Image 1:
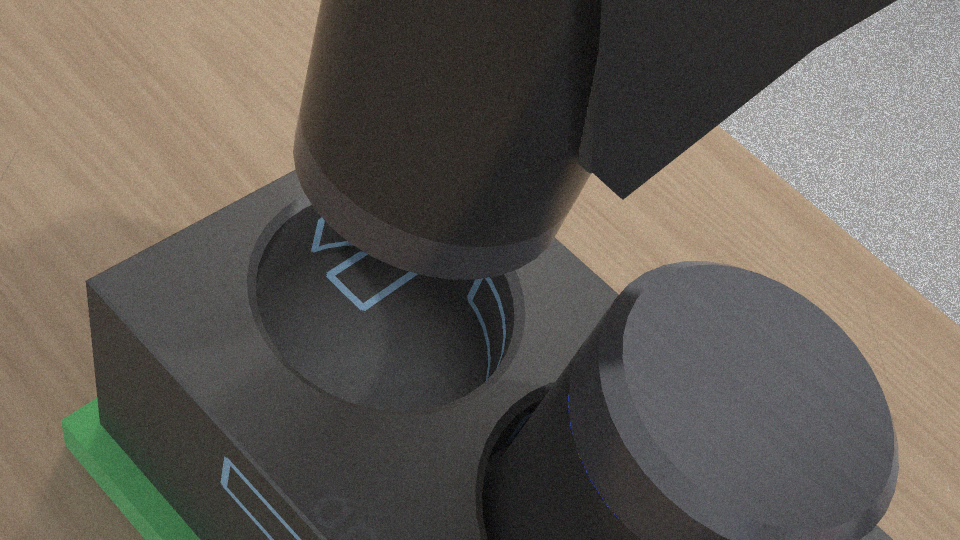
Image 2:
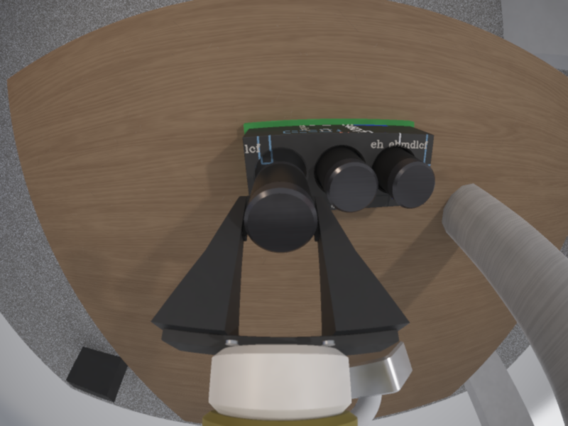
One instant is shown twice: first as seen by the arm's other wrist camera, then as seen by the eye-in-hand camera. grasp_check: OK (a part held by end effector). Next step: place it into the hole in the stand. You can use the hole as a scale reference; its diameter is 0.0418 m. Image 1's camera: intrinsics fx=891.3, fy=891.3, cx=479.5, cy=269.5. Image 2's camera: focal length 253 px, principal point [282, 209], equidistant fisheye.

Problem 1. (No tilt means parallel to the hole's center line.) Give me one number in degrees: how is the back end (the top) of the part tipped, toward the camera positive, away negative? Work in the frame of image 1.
-2°
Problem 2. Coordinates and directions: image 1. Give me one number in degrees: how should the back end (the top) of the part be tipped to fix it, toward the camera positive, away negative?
+2°
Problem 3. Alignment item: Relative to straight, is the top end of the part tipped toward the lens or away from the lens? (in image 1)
The top end is tipped 2° away from the lens.
